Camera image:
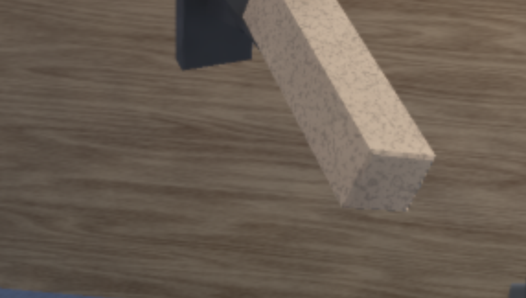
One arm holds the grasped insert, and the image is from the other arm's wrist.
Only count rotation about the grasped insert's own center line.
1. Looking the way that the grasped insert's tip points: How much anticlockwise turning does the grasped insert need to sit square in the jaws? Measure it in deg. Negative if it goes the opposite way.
-17

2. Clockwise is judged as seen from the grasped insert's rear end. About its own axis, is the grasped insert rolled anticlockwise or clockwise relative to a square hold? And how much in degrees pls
17° anticlockwise

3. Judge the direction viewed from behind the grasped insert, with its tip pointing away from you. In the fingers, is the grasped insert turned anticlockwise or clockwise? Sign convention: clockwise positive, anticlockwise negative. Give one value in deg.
-17

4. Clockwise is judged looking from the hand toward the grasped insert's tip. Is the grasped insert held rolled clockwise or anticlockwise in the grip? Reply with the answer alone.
Anticlockwise
